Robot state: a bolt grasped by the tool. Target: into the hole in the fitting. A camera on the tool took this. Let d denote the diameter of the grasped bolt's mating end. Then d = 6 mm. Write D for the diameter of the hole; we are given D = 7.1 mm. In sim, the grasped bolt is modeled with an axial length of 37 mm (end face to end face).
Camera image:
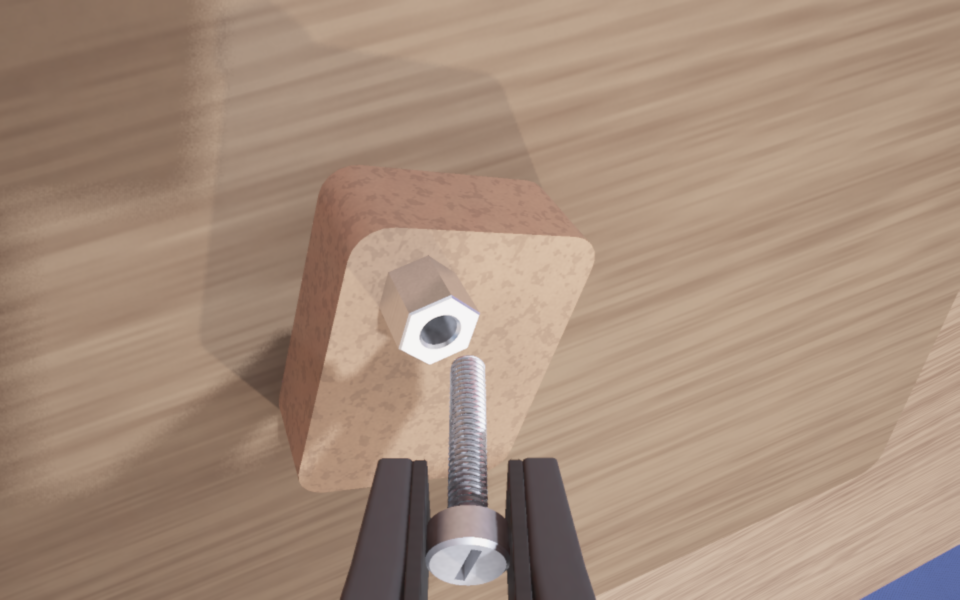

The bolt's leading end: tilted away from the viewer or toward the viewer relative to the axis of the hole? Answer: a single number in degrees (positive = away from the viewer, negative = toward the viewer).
8

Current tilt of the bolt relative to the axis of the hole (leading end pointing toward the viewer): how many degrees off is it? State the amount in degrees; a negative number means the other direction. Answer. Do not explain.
-8

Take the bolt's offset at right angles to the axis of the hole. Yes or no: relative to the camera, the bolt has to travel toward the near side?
No

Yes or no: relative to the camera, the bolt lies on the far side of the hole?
No

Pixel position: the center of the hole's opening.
(440, 332)

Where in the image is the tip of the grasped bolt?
(467, 366)

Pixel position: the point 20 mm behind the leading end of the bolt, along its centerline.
(467, 461)

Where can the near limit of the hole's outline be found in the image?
(433, 320)

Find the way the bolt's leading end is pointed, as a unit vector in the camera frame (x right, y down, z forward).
[-0.01, -0.65, 0.76]

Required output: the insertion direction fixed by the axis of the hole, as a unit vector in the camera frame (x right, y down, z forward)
[-0.37, -0.61, 0.70]

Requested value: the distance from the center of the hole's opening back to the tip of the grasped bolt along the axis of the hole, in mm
12.5

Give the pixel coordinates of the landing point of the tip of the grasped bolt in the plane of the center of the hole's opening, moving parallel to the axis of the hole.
(442, 321)

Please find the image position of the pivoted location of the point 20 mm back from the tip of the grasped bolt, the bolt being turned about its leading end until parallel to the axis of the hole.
(515, 454)

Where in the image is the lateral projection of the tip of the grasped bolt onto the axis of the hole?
(464, 377)
